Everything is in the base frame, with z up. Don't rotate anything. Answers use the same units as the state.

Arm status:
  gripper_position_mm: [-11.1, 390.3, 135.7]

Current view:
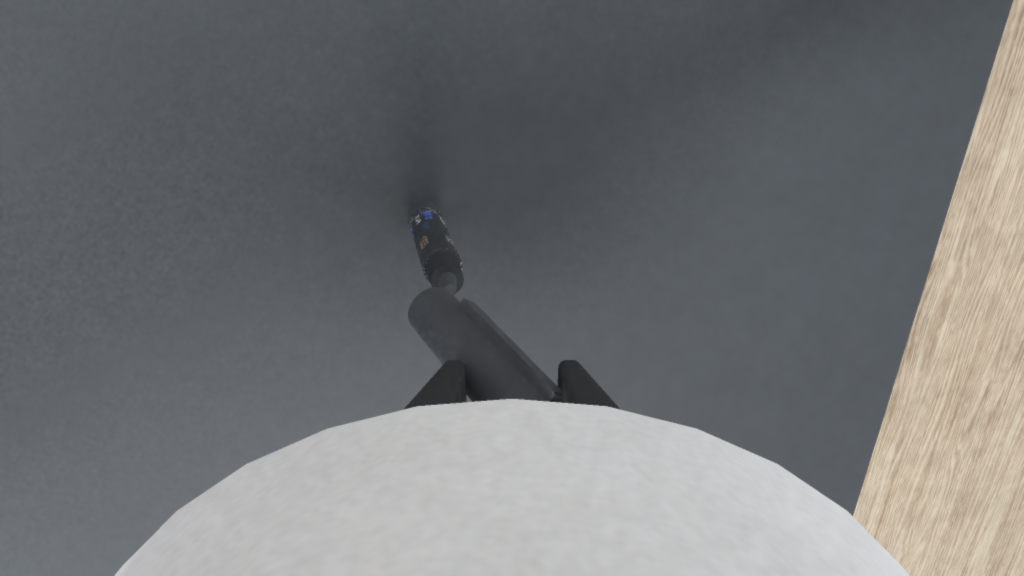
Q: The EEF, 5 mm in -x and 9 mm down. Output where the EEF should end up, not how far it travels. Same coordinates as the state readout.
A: [-16.1, 390.3, 126.7]
